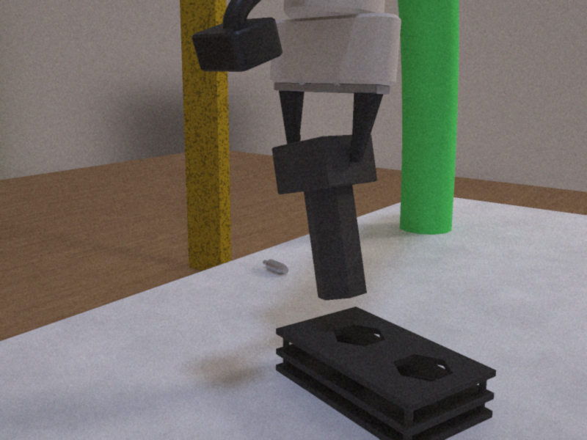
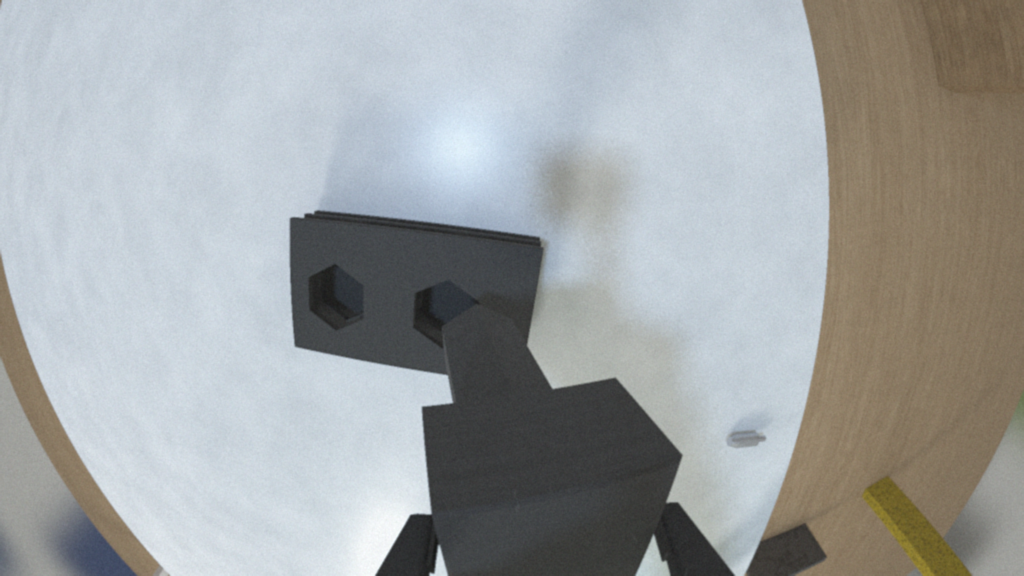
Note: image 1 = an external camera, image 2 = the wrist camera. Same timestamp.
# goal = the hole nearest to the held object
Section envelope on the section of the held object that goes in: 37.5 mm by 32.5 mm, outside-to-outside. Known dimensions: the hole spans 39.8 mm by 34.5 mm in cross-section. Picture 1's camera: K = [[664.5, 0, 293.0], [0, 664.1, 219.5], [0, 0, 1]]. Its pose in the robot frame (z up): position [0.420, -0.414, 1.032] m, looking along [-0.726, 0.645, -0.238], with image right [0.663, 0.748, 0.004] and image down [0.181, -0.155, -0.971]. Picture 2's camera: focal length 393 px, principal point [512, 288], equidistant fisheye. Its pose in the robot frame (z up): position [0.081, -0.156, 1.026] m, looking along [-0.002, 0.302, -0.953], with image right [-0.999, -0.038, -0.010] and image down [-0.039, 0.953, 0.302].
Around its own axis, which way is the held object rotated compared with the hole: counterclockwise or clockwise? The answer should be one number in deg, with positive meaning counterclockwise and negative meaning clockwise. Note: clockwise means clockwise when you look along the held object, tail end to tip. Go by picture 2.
8.9
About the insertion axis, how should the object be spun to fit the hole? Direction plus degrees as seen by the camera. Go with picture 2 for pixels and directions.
CW 8.9°
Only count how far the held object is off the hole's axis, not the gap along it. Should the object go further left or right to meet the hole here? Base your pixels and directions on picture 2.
left
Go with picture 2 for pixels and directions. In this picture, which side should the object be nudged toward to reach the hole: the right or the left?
It should be nudged toward the left.
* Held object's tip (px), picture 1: [342, 295]
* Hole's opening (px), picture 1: [358, 335]
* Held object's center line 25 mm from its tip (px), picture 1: [337, 262]
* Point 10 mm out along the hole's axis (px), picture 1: [359, 322]
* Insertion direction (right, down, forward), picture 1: [0.00, 0.97, 0.24]
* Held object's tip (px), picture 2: [478, 340]
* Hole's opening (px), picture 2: [445, 315]
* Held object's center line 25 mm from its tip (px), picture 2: [487, 368]
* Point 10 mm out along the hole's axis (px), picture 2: [441, 322]
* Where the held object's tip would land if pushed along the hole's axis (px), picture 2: [482, 320]
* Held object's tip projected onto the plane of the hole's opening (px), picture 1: [341, 326]
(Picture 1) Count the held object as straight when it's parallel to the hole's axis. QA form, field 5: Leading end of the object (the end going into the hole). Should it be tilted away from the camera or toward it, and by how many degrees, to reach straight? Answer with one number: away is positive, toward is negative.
11.0°
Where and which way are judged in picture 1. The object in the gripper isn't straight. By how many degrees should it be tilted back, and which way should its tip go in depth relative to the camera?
11.0°, tip away from the camera
